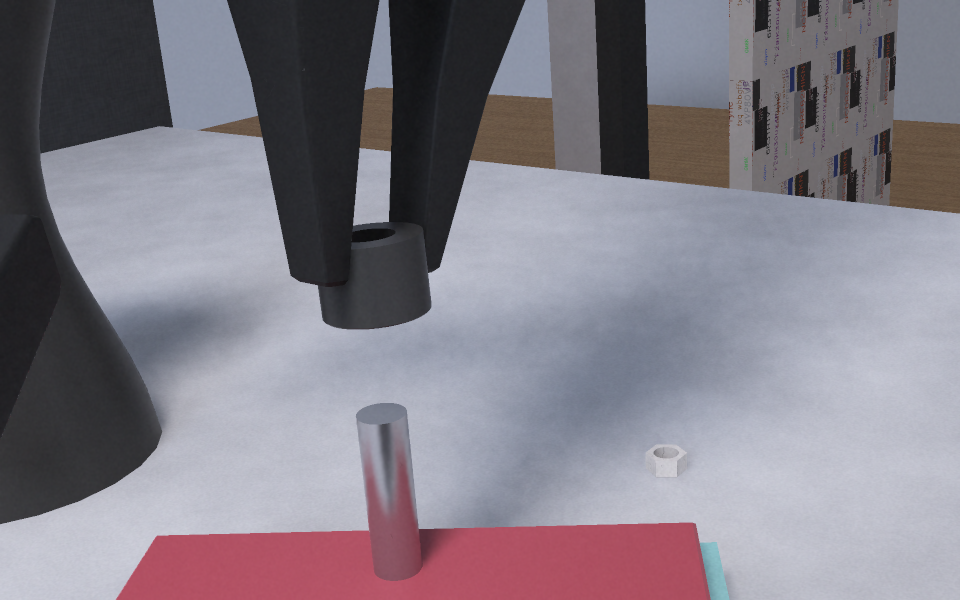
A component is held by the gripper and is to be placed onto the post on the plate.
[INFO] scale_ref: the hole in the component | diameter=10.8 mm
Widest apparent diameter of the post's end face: 51 px
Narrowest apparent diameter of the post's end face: 21 px

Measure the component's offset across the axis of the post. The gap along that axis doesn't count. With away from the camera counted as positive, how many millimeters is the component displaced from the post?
2 mm
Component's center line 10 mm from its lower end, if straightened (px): [372, 263]

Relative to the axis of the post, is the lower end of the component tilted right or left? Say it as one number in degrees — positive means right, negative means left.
1

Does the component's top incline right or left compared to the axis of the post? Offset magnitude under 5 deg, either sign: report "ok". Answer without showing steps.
ok

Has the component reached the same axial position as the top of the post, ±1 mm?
No
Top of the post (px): [381, 413]
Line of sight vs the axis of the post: 66 deg
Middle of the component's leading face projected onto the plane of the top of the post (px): [387, 409]
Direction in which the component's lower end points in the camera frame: [0.10, 0.95, 0.28]
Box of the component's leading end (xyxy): [322, 296, 431, 330]

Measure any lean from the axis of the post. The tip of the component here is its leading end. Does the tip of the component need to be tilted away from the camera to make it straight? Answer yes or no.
yes

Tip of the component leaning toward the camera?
Yes
